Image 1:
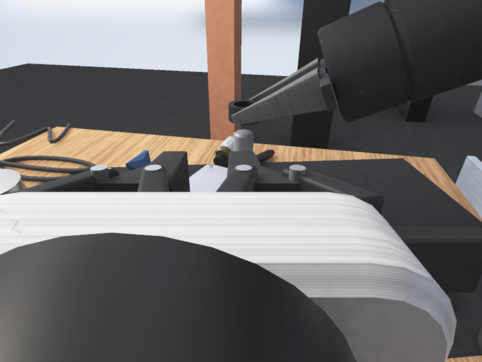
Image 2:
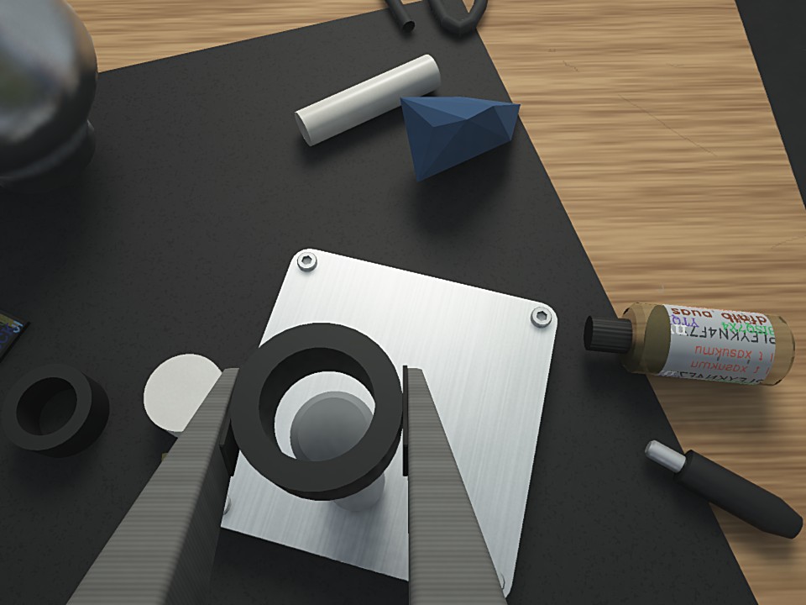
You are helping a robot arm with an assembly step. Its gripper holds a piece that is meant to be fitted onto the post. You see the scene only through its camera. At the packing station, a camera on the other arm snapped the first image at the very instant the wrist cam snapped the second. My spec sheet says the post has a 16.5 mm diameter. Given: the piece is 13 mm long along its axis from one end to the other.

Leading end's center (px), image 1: (244, 119)
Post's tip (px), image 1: (243, 132)
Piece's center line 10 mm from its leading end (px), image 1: (244, 107)
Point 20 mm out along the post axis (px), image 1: (244, 108)
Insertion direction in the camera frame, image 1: [-0.01, 0.86, 0.51]
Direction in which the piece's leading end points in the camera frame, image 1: [-0.02, 0.86, 0.51]
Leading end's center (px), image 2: (326, 421)
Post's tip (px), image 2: (332, 431)
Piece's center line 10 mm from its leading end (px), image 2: (319, 406)
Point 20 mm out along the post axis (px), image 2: (319, 404)
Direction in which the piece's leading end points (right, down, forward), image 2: [0.00, 0.40, 0.92]
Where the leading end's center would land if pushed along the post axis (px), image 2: (332, 434)
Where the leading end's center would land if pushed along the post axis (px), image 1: (244, 132)

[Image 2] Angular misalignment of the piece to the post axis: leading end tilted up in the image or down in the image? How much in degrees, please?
0 degrees

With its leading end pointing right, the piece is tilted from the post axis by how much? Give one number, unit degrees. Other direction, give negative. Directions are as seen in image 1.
0
